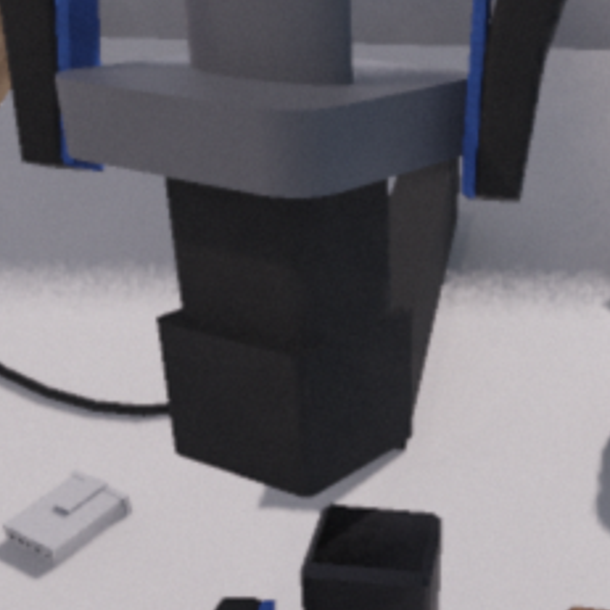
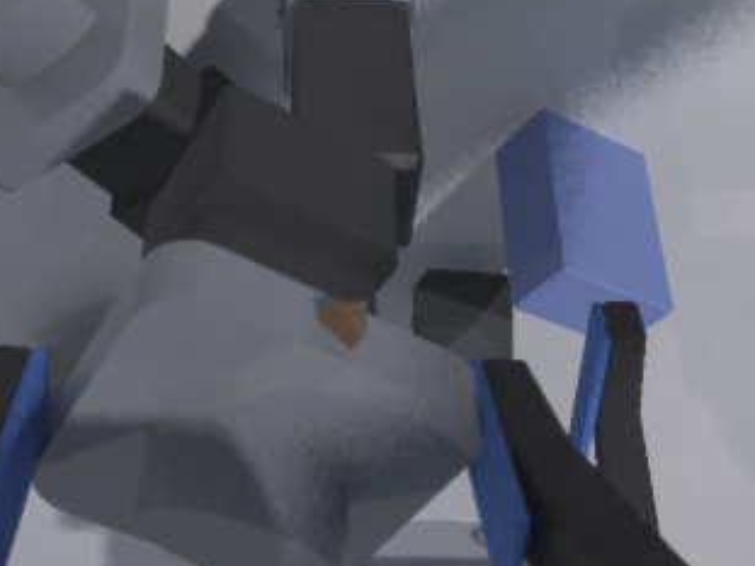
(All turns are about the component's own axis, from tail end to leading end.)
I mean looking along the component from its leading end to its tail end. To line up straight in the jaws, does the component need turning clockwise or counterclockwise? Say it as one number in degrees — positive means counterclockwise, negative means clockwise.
-28
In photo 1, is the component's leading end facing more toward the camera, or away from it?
Away
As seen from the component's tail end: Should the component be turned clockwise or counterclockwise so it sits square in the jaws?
Counterclockwise
